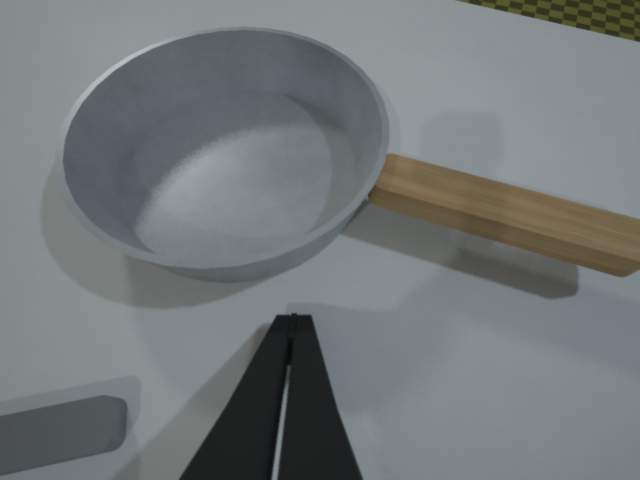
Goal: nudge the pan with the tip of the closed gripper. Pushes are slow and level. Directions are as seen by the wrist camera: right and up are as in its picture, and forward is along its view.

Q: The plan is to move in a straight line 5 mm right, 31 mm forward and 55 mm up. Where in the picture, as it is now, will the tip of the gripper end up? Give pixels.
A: (308, 207)

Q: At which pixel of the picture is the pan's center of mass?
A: (252, 161)

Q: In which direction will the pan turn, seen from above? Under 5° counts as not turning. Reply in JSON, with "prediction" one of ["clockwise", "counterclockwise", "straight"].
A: {"prediction": "counterclockwise"}

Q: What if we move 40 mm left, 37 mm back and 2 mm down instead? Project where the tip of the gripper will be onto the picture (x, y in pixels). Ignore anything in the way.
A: (166, 359)
